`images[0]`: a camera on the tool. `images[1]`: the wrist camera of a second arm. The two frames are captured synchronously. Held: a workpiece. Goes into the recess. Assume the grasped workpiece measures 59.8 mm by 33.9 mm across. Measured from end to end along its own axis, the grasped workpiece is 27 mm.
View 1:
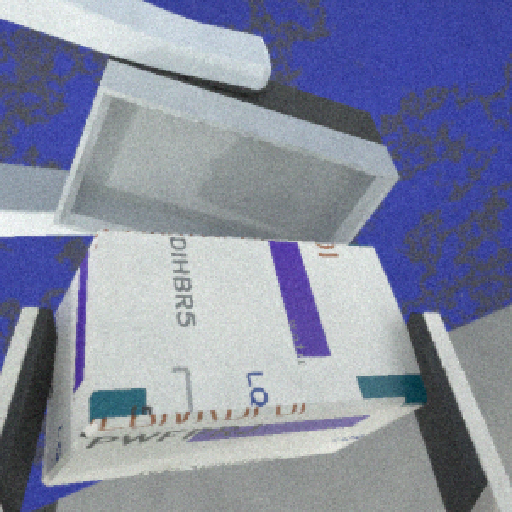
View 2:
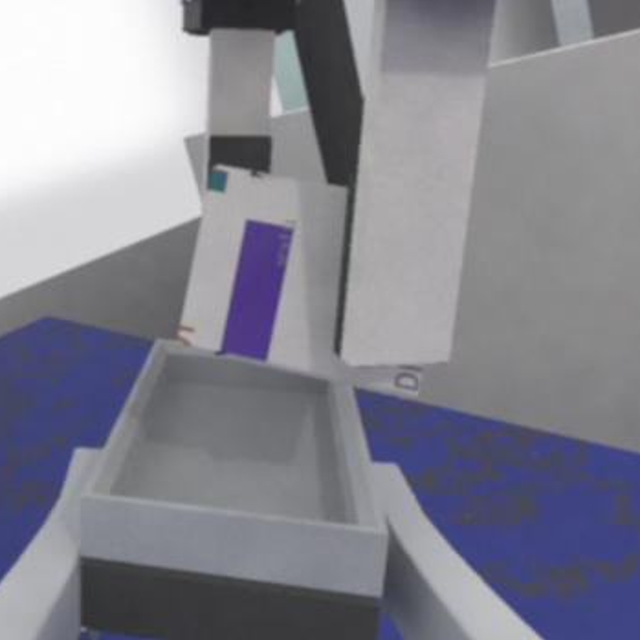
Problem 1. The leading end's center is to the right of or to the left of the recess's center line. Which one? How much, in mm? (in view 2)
8 mm right
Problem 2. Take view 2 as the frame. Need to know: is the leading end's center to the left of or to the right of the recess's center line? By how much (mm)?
8 mm right
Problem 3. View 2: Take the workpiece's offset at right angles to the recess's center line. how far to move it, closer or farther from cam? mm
closer, 2 mm
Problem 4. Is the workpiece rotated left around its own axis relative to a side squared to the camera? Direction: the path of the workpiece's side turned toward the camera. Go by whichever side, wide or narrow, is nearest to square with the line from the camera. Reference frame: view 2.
No
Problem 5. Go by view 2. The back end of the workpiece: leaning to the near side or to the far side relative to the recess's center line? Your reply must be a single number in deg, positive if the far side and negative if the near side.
12
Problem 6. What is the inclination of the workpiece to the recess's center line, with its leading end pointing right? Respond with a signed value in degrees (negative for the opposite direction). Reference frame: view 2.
-8
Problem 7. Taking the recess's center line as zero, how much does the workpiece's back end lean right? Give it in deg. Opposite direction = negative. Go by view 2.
8
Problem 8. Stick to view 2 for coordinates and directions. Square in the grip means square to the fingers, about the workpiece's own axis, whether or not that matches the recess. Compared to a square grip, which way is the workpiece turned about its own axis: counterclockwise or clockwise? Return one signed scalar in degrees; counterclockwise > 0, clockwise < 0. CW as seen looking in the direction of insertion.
-22
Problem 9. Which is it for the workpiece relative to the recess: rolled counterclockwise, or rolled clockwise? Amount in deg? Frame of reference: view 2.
1° clockwise
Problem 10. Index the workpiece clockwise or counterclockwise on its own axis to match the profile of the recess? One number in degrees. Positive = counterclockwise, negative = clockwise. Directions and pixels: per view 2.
1
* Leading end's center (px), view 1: (215, 276)
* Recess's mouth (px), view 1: (219, 201)
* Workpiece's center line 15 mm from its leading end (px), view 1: (228, 359)
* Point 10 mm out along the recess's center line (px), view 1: (221, 240)
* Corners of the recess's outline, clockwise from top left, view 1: (110, 103), (379, 183), (307, 280), (68, 219)
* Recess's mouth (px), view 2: (241, 410)
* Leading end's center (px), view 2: (287, 345)
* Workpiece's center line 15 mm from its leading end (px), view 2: (303, 264)
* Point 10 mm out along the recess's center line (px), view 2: (244, 359)
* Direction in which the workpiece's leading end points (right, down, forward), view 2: [-0.19, 0.98, 0.05]
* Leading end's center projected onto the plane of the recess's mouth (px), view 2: (282, 410)
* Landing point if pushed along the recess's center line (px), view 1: (214, 224)
